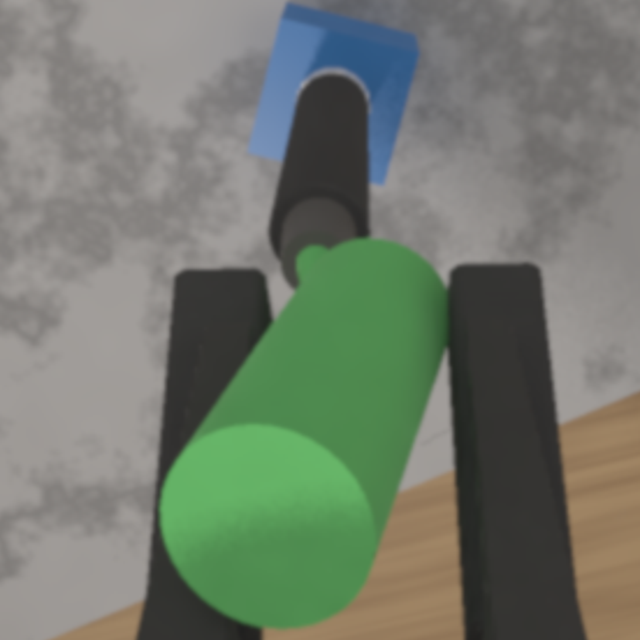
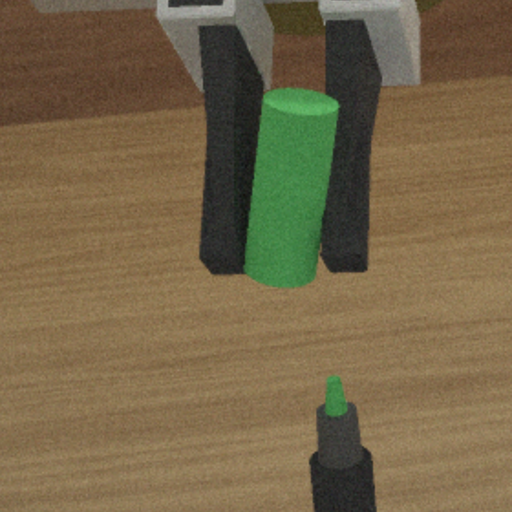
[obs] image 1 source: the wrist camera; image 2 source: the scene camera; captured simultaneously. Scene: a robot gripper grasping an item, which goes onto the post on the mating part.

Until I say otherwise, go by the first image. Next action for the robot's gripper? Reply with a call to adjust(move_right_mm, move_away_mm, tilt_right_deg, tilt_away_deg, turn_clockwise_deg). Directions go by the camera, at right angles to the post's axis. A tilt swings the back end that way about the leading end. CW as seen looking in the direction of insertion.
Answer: adjust(-7.1, 10.3, 12, 0, 0)
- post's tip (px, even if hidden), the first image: (313, 287)
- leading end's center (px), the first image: (376, 311)
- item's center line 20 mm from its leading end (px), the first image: (329, 403)
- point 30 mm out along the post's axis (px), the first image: (301, 400)
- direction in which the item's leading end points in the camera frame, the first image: [0.21, -0.19, 0.96]
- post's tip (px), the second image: (333, 378)
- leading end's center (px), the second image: (279, 271)
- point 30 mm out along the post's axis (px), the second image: (322, 256)
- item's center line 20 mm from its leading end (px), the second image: (290, 186)
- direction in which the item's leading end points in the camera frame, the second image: [-0.13, 0.92, 0.37]
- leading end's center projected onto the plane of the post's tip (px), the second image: (292, 399)
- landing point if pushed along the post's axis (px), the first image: (373, 212)
